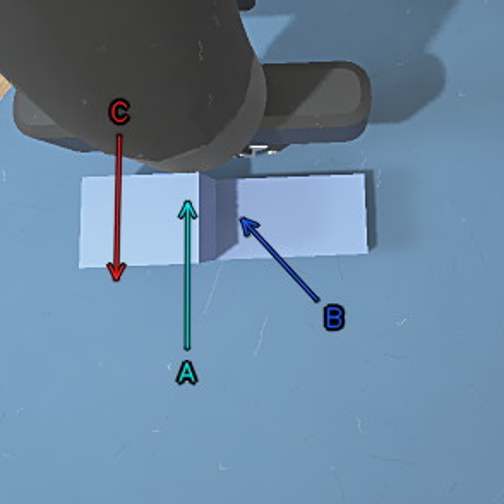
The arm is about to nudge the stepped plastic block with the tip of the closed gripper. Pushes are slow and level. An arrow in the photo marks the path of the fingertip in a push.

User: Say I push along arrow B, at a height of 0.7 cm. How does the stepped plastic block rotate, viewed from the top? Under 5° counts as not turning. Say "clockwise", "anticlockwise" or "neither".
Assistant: anticlockwise
